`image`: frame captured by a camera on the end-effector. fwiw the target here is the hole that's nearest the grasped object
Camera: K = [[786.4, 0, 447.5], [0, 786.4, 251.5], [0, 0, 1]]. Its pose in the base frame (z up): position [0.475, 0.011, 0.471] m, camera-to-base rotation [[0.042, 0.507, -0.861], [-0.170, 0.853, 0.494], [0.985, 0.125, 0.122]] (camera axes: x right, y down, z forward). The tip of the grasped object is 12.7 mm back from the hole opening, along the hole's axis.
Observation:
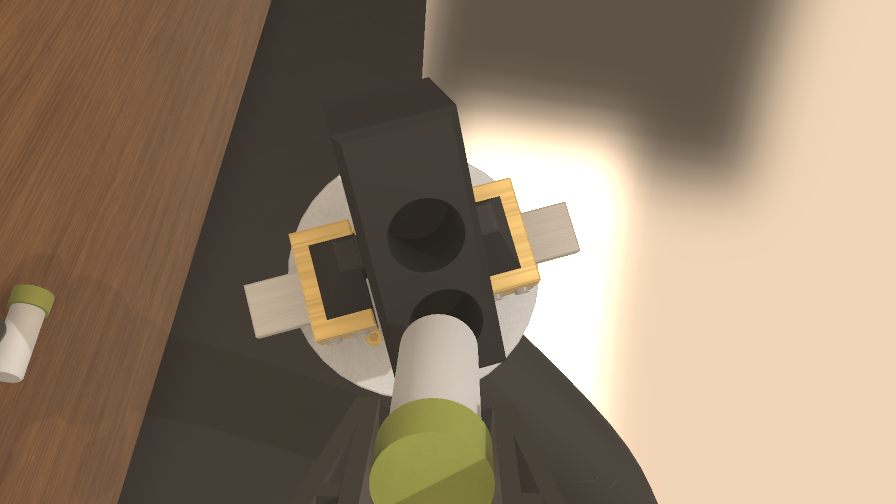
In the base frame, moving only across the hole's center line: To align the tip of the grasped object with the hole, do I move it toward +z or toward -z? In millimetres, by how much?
4 mm +z
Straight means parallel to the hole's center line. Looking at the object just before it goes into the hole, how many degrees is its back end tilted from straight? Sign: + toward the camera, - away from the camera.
+5°
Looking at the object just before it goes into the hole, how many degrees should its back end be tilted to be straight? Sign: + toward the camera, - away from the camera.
-5°
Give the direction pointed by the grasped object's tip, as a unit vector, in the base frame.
[-0.98, 0.16, 0.08]
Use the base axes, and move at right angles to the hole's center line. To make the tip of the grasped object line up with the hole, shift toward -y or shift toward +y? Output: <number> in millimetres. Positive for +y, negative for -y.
0
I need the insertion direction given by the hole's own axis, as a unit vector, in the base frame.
[-0.98, 0.16, -0.12]
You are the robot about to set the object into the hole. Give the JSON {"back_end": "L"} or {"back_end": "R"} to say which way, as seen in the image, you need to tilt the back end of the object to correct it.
{"back_end": "R"}
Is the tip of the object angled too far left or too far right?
Too far right
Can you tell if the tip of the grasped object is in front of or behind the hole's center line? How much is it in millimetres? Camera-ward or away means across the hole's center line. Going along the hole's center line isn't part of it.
2 mm in front
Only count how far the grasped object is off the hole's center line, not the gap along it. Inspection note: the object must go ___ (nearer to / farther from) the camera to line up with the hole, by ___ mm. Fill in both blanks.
Farther from, 2 mm
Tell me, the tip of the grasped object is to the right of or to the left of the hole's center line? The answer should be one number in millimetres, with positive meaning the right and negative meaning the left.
-4
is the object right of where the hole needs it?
no
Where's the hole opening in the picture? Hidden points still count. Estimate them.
(446, 323)
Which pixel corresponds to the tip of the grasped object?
(438, 347)
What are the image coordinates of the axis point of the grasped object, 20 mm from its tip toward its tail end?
(436, 395)
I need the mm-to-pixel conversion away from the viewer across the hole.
3.7
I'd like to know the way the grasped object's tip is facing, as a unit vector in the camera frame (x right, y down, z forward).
[0.01, -0.36, 0.93]
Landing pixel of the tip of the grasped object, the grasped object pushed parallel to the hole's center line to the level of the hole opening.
(429, 321)
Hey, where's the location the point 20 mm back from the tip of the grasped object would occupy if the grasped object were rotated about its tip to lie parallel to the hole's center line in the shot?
(457, 396)
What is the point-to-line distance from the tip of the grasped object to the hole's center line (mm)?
4
